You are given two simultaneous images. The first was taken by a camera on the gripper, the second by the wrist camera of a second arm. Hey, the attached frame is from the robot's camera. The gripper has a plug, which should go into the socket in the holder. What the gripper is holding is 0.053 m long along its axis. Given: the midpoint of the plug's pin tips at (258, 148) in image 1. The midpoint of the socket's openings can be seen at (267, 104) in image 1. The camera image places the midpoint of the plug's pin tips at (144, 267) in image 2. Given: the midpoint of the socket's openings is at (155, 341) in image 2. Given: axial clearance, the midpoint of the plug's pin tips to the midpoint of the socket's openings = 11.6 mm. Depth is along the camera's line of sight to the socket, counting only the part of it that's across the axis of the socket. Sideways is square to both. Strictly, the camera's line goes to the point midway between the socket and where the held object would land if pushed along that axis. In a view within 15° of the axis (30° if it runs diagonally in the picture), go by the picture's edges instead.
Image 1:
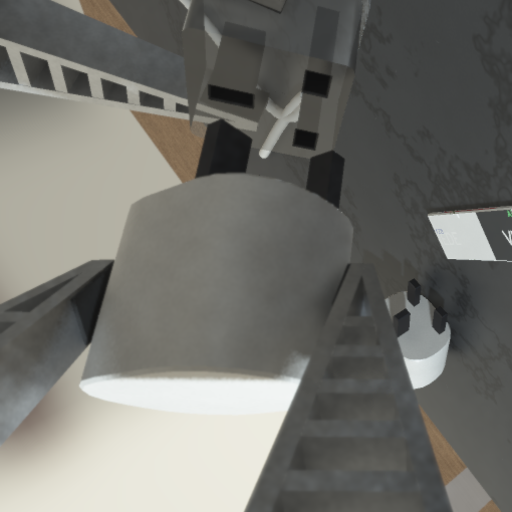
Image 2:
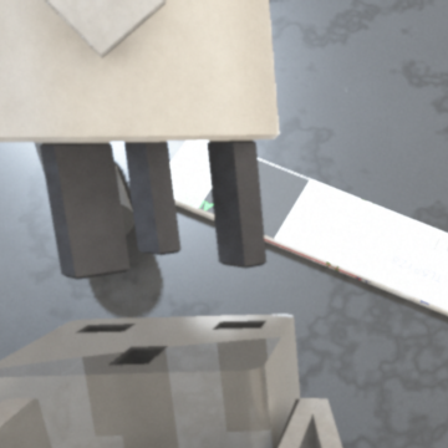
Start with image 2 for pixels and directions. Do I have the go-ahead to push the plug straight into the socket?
Not yet. Twist the plug 41° counterclockwise, as seen from its back end. Then slide it straight in.
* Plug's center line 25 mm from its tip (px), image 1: (238, 254)
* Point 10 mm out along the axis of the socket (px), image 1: (260, 142)
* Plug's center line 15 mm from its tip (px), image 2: (130, 164)
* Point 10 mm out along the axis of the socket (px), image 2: (146, 277)
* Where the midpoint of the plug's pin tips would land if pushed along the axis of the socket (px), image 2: (155, 341)
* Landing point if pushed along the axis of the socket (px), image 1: (267, 104)
